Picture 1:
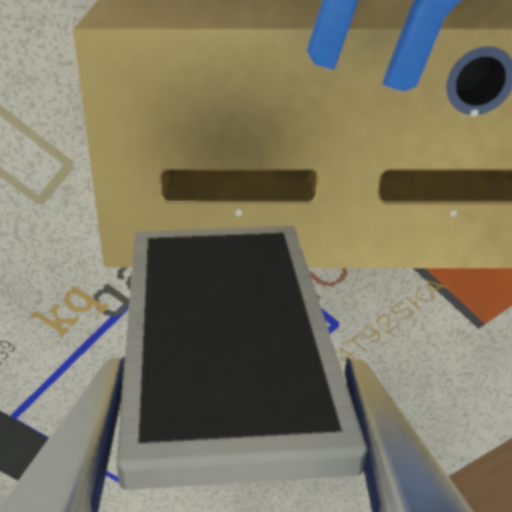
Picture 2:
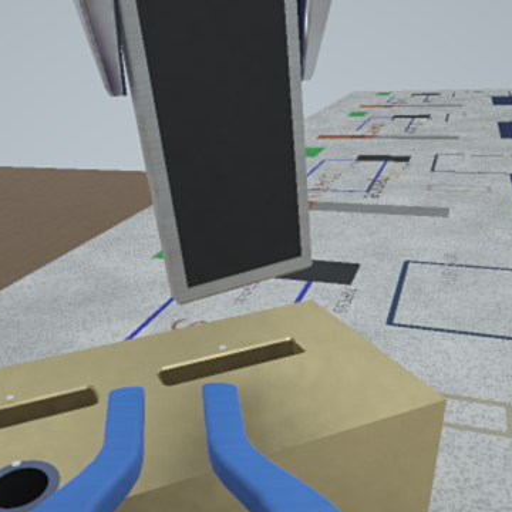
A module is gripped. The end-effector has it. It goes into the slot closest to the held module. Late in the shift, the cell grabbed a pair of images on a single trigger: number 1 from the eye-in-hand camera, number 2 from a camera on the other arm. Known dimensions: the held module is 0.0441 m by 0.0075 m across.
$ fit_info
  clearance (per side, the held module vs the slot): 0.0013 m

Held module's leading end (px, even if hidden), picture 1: (215, 238)
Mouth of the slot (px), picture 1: (238, 186)
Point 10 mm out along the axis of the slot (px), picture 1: (238, 201)
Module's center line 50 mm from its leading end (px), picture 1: (228, 351)
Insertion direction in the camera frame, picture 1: [0.01, -0.58, 0.82]
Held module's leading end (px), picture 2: (243, 283)
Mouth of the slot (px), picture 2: (232, 360)
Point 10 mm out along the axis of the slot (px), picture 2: (231, 331)
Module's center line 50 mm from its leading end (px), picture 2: (221, 107)
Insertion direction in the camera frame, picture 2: [0.05, 0.88, 0.48]
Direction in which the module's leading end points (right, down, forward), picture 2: [0.13, 0.86, 0.50]
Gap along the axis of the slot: 23 mm
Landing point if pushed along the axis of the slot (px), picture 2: (245, 348)
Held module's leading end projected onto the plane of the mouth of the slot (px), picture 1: (217, 201)
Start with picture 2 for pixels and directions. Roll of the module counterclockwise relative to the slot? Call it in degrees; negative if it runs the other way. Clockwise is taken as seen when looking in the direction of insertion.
0
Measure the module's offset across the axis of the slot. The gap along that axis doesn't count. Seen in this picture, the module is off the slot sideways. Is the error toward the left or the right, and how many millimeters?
Toward the right, 4 mm
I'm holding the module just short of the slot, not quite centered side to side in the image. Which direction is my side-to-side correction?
Leftward.
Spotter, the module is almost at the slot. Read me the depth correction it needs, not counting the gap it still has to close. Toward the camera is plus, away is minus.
+7 mm
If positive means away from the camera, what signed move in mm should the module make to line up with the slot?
-7 mm
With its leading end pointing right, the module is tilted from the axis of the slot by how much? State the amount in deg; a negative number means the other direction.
5
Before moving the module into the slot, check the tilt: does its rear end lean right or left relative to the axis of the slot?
Left
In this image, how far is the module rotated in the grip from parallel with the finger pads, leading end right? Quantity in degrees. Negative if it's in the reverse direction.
5
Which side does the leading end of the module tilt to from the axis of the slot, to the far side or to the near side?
Far side
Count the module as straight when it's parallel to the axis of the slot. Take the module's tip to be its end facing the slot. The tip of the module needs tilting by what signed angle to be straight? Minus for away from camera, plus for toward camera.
+2°
